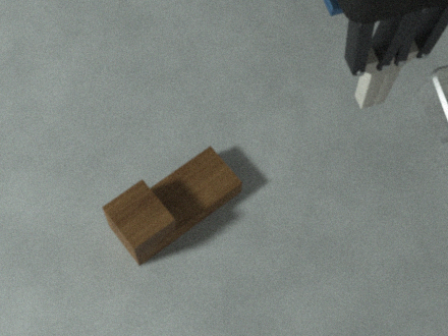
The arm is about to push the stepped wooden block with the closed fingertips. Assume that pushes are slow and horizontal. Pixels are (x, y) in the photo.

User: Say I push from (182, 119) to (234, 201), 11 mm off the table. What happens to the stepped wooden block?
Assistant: It slides, and turns clockwise by about 40° (seen from above).
